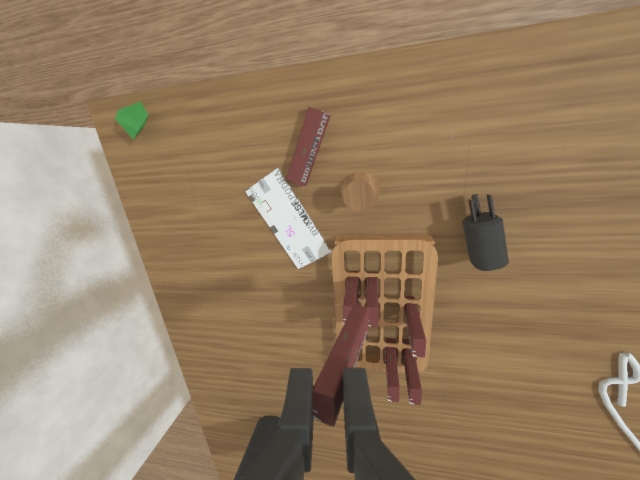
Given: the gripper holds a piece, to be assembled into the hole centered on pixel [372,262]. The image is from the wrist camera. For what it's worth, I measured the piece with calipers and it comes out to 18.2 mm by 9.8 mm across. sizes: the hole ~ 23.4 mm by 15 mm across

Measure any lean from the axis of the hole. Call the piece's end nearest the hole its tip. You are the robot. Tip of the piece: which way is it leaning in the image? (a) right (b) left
a
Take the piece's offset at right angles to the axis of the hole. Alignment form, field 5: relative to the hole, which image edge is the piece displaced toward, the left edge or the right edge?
Left edge
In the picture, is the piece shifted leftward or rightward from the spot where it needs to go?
It's shifted leftward.
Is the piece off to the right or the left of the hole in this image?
The left
